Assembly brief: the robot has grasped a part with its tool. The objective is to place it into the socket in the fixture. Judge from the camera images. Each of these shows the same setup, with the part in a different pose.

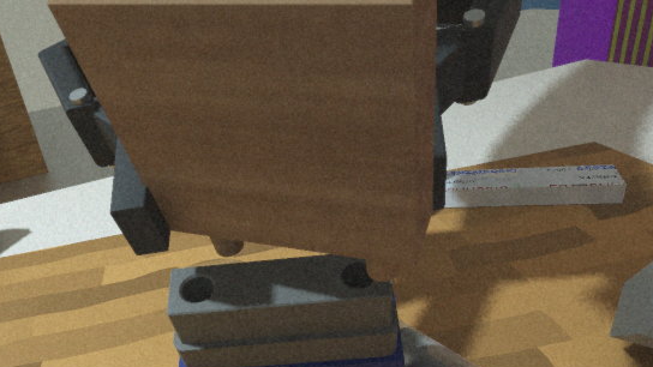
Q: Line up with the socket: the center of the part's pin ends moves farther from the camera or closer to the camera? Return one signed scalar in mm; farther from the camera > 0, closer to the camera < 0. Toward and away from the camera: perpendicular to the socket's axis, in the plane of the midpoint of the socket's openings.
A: -3

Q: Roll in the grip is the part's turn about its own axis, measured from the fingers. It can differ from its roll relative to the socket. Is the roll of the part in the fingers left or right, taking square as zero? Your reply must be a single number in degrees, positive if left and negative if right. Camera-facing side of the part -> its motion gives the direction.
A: +21

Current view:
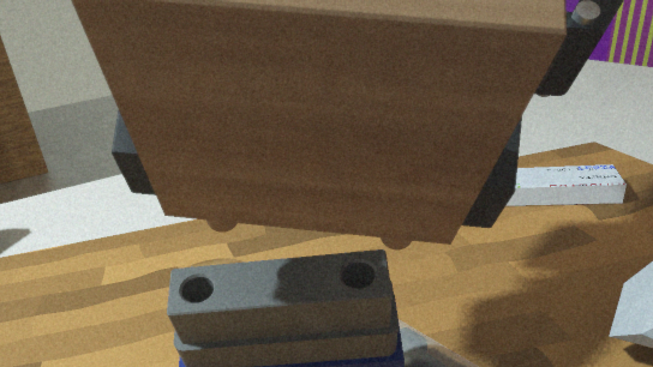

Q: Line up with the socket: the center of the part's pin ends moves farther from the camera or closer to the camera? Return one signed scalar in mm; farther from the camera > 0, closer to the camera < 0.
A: -3

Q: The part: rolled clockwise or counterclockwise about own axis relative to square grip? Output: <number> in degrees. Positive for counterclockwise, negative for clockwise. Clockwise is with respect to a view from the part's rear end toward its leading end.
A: 0

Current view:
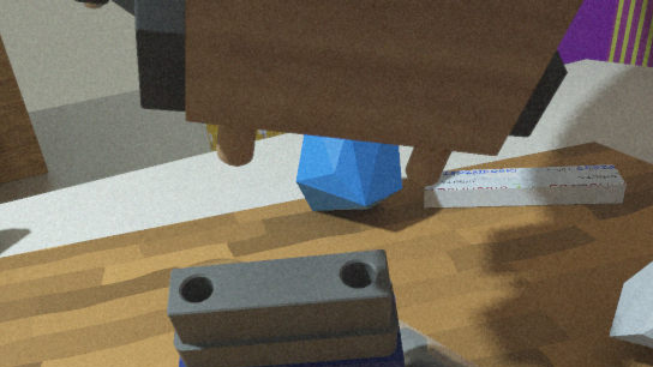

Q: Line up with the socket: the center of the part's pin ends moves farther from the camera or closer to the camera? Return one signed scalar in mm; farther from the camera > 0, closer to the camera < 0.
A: -6

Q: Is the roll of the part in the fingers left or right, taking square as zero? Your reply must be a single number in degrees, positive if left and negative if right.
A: +4

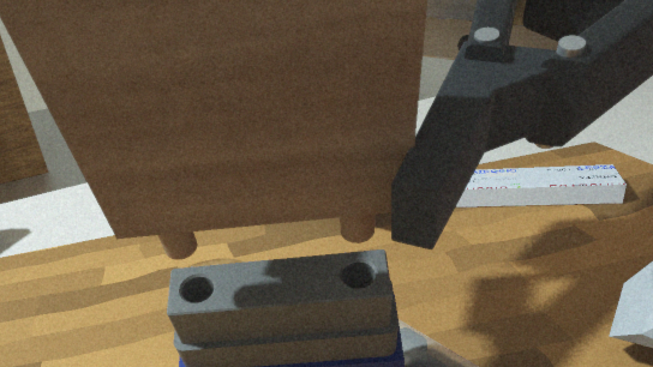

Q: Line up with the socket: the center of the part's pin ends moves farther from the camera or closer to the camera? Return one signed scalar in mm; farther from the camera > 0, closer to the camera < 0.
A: 0

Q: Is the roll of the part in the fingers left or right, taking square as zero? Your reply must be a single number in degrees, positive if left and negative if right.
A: -26

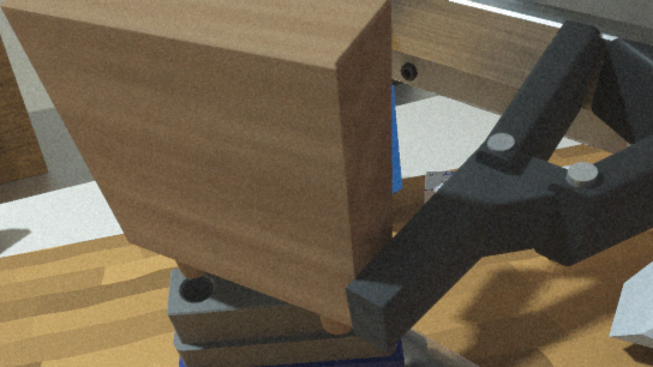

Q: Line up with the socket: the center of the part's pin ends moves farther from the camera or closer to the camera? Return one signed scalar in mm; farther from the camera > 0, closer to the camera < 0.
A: +6

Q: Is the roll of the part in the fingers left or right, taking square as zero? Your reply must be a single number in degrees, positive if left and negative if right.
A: -12

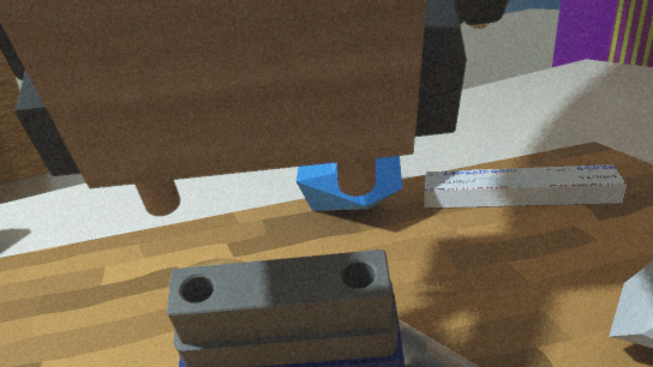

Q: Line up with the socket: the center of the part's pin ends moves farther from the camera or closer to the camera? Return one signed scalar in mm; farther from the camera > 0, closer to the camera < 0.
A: 0

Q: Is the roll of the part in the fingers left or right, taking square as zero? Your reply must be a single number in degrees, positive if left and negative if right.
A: 0

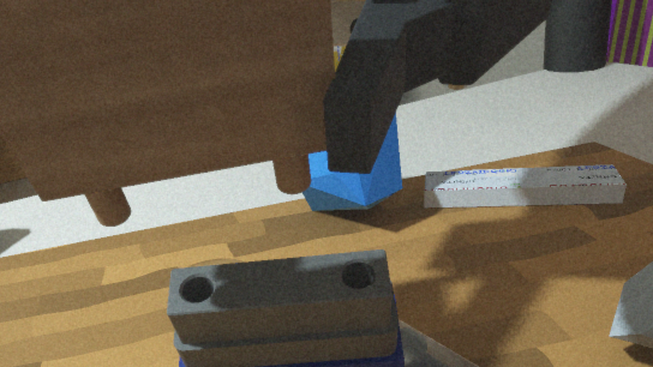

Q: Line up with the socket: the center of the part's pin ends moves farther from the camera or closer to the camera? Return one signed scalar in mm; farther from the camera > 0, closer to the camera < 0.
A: -8

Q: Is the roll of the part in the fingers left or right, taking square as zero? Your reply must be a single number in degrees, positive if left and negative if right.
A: -21

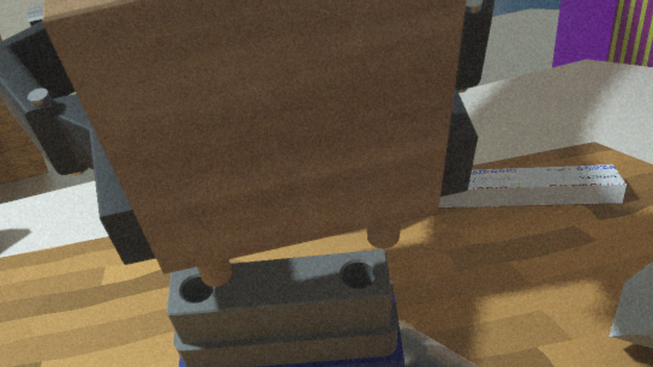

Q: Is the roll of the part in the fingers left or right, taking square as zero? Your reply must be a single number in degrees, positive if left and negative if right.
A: 0
